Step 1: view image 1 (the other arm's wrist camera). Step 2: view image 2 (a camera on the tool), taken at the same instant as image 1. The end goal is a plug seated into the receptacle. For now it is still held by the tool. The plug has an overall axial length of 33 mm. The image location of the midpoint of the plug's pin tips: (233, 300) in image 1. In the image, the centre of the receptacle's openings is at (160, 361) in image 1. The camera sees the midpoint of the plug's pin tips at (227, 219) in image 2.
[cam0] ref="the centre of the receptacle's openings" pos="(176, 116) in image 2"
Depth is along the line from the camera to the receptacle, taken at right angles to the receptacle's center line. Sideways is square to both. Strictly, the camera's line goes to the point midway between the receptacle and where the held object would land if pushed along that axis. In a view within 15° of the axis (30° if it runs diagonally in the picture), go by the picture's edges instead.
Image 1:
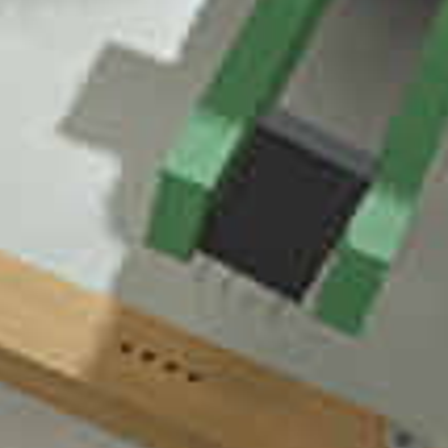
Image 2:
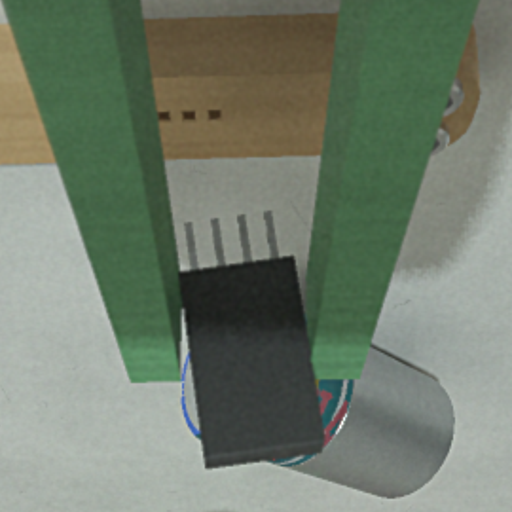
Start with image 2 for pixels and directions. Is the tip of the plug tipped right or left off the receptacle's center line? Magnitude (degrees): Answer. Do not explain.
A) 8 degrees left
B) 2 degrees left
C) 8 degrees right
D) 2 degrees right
A
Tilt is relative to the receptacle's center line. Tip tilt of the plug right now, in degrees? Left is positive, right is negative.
+8°
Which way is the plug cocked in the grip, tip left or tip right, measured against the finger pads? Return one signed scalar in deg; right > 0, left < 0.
-8
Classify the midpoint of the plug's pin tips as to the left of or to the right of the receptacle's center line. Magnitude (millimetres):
Right, 6.8 mm
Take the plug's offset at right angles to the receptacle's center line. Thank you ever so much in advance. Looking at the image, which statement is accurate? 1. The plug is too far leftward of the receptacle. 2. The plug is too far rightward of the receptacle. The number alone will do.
2
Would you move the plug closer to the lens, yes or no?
No
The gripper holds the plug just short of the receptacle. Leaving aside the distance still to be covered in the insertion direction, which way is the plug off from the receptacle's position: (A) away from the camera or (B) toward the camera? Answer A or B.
B
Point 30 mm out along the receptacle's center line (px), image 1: (198, 221)
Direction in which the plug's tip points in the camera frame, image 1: [-0.10, 0.59, 0.80]
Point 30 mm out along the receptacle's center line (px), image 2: (175, 319)
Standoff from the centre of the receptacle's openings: 16.7 mm
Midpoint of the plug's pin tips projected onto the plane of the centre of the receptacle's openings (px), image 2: (227, 107)
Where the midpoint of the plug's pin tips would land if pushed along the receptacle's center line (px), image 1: (210, 373)
